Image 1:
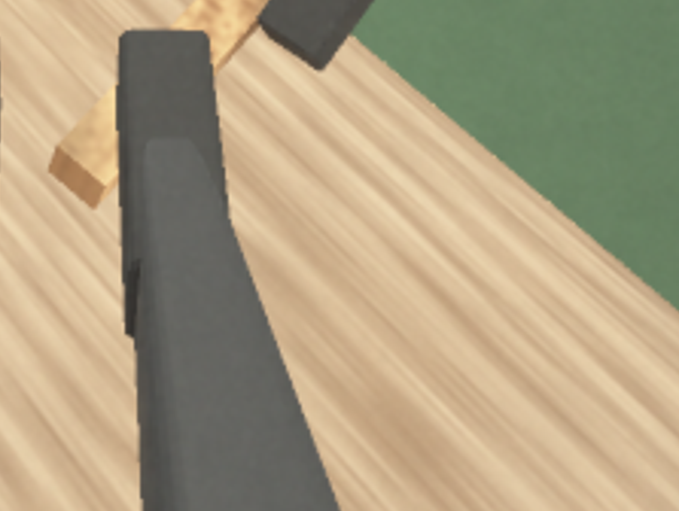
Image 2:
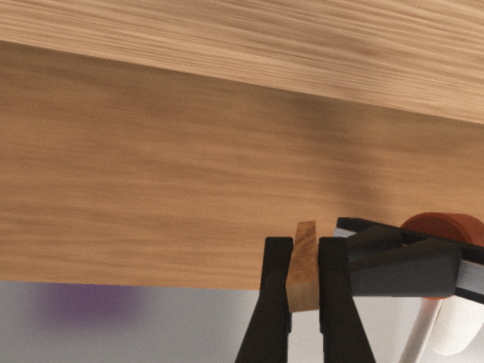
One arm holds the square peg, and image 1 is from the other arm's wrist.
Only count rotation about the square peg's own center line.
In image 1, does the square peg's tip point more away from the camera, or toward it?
toward
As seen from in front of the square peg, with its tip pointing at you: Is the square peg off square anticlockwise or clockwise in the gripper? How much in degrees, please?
clockwise, 7°
